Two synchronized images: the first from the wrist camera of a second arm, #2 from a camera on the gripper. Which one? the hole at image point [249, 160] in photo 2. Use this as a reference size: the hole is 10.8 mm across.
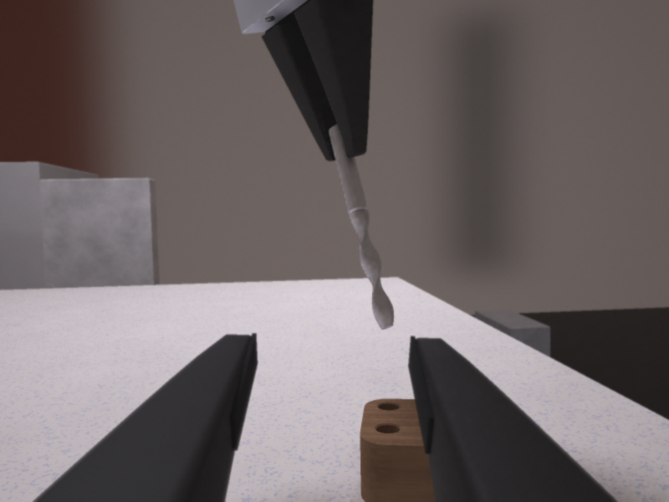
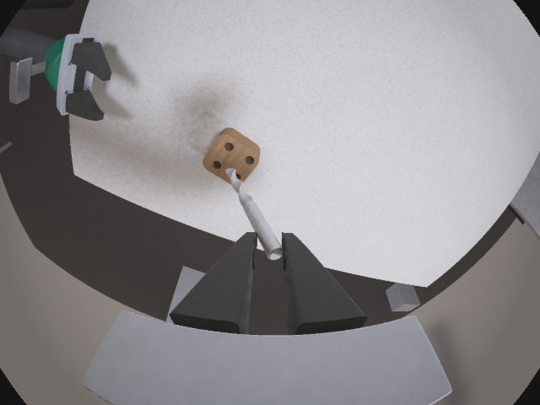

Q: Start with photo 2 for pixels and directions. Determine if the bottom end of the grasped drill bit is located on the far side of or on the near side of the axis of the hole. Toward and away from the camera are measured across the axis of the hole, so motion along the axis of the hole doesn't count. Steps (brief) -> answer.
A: Photo 2: leading end at (230, 170), hole at (249, 160)
Photo 1: leading end at (387, 327), hole at (388, 406)
Let g be the gap along the axis, d the offset away from photo 2's camera, and s the offset to the right in photo 2
s ≈ -16.3 mm
In photo 2 it looks 13.4 mm out along the axis: 0.43 g + 0.9 d + 0.07 s = 13.4
In photo 1 it looks 35.8 mm out along the axis: 0.94 g + 0.09 d + 0.32 s = 35.8
Solving: g = 44.1 mm, d = -4.9 mm
So: Near side
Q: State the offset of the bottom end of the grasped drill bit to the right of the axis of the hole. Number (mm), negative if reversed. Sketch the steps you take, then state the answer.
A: Leading end at (230, 170), hole at (249, 160)
Gap along the axis ≈ 44.1 mm
Pushed straight in, it lands at (237, 152)
Its miss has a component of 13.8 px left
Scale that way ≈ 0.85 px/mm
Offset = 13.8 / 0.85 = 16.2 mm
So: -16.2
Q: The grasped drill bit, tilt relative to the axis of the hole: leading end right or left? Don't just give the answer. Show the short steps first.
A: Leading end at (230, 170)
50 mm back along its center line: (245, 198)
If it were straight, that would be at (218, 200)
The difference has a component of 24.7 px right
At about 1.31 px/mm, that's 24.7 / 1.31 = 18.9 mm
Its rear end leans asin(18.9 / 50) = 22° that way, so its leading end points left
So: Left
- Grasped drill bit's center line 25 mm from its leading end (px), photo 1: (374, 277)
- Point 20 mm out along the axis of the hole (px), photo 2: (247, 168)
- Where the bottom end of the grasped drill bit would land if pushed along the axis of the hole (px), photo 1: (388, 418)
